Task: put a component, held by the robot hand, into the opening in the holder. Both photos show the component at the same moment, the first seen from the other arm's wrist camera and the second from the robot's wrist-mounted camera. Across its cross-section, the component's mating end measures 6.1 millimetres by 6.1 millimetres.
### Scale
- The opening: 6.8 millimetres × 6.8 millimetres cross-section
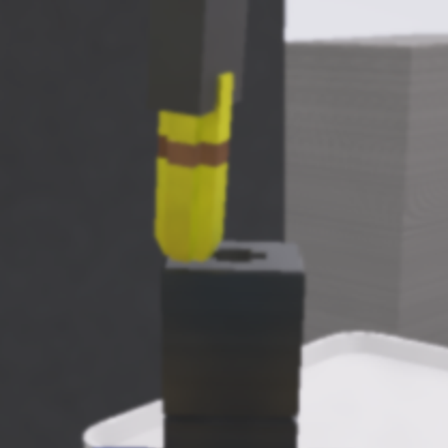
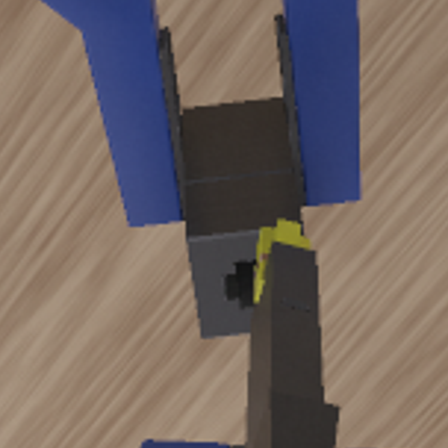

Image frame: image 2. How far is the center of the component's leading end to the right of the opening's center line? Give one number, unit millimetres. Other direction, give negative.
4.7
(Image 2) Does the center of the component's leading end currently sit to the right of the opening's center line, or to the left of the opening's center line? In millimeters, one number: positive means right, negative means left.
4.7
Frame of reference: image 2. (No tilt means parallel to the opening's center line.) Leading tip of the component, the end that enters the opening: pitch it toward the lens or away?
Toward the lens
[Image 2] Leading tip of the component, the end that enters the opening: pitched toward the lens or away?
Away
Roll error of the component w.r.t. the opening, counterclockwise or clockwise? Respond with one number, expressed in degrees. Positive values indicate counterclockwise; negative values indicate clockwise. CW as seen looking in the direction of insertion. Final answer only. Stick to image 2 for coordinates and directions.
-21
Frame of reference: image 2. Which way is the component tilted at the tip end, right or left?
Right
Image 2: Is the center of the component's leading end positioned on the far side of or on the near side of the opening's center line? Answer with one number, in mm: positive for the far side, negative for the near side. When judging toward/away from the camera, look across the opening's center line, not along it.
-6.7
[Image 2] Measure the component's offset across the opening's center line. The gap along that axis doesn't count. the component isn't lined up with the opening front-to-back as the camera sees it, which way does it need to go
back, away from the camera
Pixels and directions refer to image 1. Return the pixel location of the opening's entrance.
(234, 254)
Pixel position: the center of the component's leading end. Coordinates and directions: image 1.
(187, 255)
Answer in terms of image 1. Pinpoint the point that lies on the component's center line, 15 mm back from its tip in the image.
(195, 101)
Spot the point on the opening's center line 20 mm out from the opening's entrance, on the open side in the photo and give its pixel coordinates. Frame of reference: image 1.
(237, 54)
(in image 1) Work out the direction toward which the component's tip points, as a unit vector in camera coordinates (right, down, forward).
[-0.08, 0.85, 0.51]
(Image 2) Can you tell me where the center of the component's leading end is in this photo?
(283, 238)
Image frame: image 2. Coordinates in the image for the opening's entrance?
(251, 284)
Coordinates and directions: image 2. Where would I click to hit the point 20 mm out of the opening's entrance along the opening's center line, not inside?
(259, 368)
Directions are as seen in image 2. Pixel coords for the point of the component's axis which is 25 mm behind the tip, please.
(283, 324)
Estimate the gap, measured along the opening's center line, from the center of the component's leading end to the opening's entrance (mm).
1.2
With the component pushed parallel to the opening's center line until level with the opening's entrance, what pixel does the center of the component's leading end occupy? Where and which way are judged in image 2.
(282, 233)
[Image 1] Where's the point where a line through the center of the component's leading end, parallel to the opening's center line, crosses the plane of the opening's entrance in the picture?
(187, 267)
